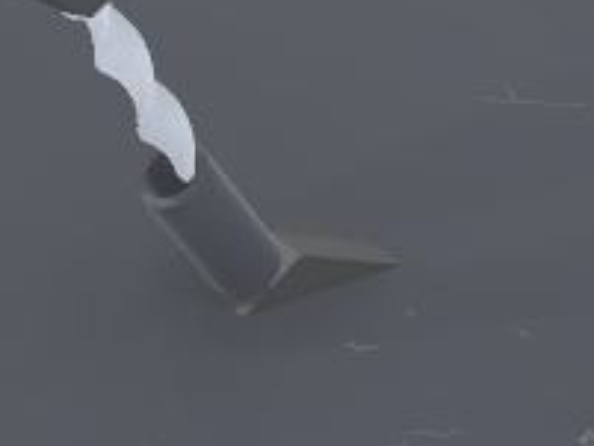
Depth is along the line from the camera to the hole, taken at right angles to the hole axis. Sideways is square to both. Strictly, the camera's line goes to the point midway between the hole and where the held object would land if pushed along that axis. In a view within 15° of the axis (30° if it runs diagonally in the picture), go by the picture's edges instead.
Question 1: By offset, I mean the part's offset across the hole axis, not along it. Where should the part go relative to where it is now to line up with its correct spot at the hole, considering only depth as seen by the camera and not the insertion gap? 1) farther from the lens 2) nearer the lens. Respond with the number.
1
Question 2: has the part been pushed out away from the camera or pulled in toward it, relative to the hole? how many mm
pulled in toward the camera, 2 mm
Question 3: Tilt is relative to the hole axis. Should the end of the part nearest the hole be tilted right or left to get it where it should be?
right
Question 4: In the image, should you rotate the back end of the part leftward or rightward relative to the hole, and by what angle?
Leftward, 4°
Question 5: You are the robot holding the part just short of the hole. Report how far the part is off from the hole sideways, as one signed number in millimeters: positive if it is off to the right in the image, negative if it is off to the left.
+2 mm
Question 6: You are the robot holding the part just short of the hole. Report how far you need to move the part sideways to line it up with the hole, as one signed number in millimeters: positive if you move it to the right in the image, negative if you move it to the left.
-2 mm
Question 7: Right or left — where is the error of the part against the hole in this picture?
Right
